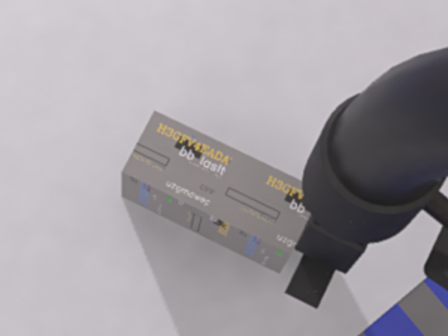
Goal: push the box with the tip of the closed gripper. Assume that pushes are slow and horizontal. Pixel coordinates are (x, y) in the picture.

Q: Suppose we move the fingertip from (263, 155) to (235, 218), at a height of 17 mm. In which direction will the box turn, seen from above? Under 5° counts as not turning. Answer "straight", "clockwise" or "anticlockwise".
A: clockwise
